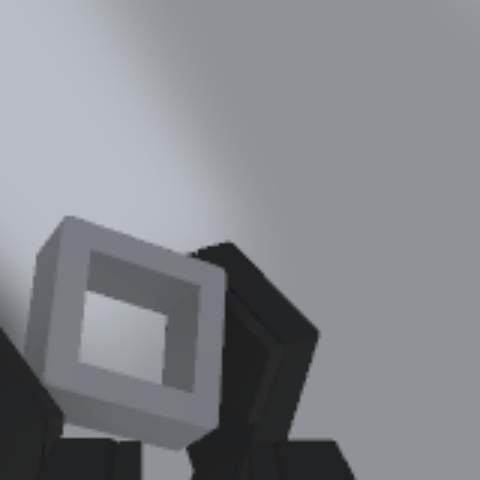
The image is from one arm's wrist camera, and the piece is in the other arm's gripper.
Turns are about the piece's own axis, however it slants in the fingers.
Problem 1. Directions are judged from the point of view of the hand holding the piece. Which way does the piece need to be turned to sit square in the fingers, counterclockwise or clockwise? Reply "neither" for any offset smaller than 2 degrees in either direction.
Clockwise
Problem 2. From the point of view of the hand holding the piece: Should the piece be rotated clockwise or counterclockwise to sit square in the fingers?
Clockwise
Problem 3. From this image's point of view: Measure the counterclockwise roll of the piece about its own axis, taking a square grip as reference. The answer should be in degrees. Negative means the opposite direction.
-30
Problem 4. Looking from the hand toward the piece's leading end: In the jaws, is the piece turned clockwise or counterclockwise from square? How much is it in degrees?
Counterclockwise, 30 degrees
